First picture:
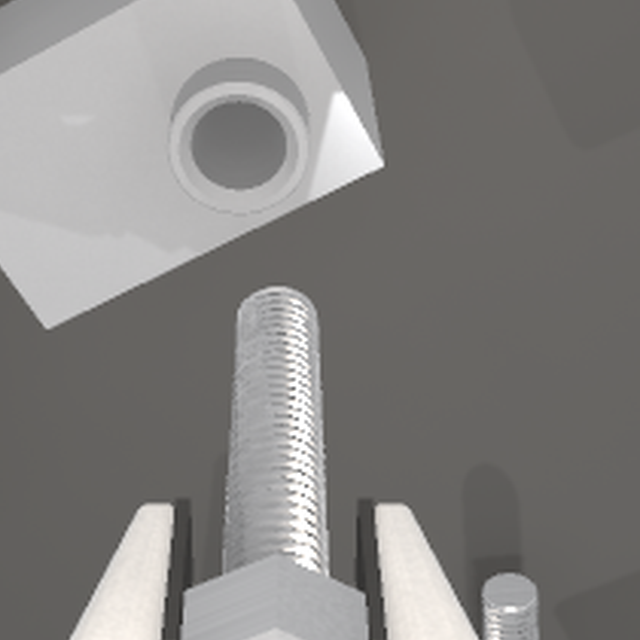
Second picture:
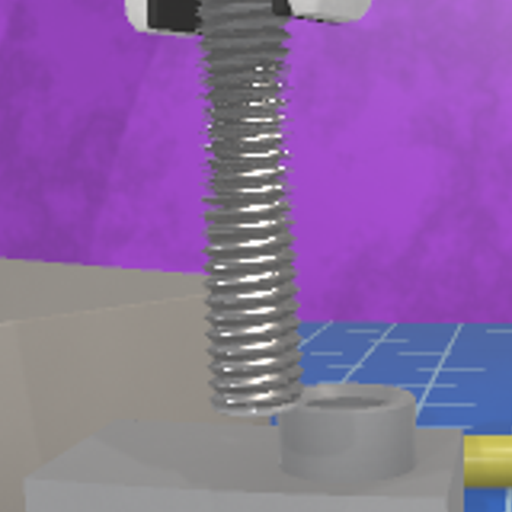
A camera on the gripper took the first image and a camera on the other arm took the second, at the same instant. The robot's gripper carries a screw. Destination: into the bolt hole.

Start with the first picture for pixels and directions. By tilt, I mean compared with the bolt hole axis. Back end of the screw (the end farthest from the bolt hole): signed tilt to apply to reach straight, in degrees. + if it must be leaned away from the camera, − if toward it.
-2°
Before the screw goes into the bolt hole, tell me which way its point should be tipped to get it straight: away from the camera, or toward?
Away
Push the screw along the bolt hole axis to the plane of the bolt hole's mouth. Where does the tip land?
(277, 307)
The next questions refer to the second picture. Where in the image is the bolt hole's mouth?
(346, 395)
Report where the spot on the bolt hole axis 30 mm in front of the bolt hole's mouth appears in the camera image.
(343, 184)
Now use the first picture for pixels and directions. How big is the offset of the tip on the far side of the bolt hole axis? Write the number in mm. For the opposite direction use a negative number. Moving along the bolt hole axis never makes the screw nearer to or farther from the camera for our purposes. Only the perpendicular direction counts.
24.6
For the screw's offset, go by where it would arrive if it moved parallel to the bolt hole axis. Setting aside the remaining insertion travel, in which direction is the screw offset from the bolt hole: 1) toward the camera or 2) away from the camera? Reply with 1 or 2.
2
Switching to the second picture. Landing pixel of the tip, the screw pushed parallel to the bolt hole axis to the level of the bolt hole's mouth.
(259, 434)
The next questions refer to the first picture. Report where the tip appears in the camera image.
(277, 319)
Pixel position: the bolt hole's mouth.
(238, 151)
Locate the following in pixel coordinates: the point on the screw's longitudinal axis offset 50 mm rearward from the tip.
(275, 560)
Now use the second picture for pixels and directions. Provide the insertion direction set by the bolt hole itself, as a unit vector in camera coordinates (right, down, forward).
[0.00, 1.00, 0.03]
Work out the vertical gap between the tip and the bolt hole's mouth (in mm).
3.6 mm
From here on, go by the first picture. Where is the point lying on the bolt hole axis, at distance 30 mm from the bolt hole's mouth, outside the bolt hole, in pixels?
(232, 252)
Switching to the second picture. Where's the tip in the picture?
(257, 406)
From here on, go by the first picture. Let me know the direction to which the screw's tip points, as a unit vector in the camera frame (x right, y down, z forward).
[0.01, -0.51, 0.86]
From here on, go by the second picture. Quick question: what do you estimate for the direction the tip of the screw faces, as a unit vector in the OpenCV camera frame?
[0.02, 1.00, 0.06]
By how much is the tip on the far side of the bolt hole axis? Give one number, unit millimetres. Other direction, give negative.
-22.5
